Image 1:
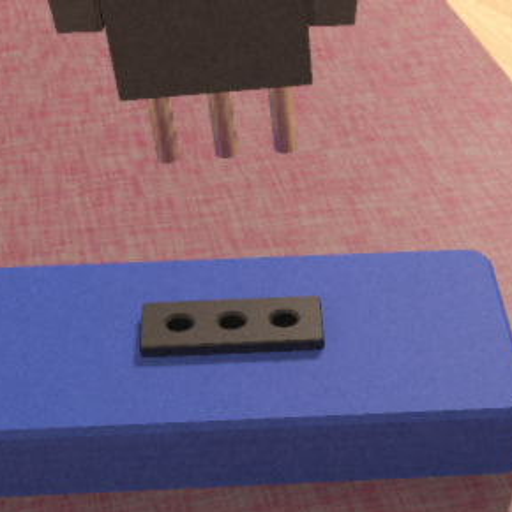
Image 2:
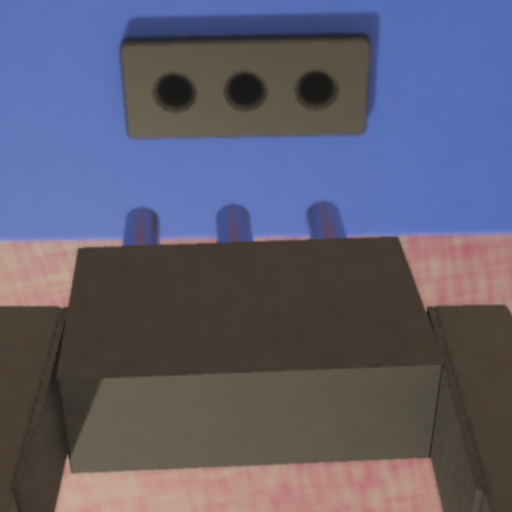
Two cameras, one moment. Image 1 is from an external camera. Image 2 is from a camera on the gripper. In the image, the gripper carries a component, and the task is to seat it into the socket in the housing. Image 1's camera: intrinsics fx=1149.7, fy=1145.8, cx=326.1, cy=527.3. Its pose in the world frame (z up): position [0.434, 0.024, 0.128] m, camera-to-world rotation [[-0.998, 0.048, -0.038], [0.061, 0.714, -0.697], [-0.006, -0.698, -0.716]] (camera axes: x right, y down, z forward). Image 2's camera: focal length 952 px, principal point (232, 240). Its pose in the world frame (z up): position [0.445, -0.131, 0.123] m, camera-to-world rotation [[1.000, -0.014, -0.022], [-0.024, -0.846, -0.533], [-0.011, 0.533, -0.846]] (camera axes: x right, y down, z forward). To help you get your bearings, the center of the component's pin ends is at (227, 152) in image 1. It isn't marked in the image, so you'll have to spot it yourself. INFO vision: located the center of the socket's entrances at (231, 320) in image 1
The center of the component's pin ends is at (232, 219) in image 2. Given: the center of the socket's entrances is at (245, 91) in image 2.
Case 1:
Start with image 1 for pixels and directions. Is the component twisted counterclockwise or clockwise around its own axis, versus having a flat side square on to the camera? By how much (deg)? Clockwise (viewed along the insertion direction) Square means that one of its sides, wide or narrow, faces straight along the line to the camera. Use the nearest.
clockwise, 4°

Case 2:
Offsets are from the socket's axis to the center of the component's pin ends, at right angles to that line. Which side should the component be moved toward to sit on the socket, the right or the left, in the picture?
left

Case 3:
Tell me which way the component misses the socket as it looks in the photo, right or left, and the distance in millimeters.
Right, 1.8 millimeters

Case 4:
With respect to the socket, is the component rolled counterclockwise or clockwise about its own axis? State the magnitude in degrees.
clockwise, 1°

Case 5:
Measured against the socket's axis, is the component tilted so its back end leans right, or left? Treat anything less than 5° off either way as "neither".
neither
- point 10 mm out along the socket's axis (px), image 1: (228, 283)
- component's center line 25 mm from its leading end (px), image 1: (210, 30)
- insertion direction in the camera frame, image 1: [0.01, 0.70, 0.72]
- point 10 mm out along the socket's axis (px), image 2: (245, 116)
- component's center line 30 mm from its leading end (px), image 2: (246, 364)
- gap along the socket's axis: 40.9 mm
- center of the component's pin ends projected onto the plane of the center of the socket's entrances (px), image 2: (235, 94)
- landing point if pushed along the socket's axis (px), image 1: (239, 318)

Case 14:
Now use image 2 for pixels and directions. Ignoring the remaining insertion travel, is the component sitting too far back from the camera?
Yes.

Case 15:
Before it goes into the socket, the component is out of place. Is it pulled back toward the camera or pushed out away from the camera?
Pushed out
